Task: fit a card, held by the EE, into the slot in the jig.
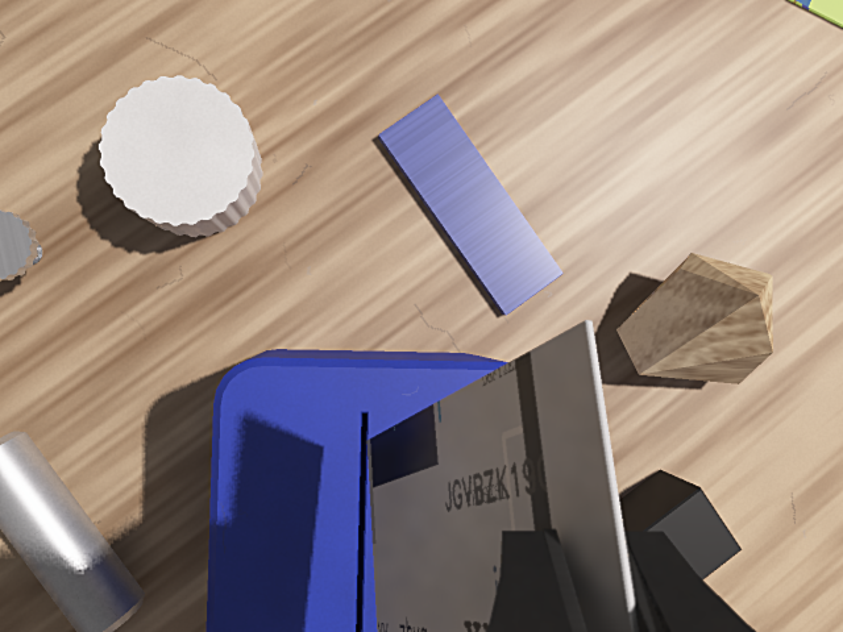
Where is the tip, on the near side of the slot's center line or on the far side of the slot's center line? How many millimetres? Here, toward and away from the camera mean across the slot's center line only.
2.2 mm to the far side
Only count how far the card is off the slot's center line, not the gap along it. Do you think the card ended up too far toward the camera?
No
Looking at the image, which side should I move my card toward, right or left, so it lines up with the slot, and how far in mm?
Left, 1.1 mm
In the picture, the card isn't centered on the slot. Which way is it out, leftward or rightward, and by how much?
Rightward, 1.1 mm
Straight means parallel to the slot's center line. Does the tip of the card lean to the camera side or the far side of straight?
It leans to the far side, by 14.8°.
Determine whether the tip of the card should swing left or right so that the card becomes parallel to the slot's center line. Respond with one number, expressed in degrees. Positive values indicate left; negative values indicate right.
-17.2
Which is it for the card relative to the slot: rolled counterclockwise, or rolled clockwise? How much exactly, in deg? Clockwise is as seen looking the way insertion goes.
1.5 degrees counterclockwise
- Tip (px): (375,574)
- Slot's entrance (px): (361,527)
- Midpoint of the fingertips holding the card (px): (578,560)
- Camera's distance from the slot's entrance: 19.3 cm
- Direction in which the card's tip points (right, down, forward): [-0.35, 0.32, 0.88]
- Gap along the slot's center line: 28.3 mm
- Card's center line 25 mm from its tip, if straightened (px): (385,622)
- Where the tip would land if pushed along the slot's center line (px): (367,536)
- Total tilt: 22.5 degrees
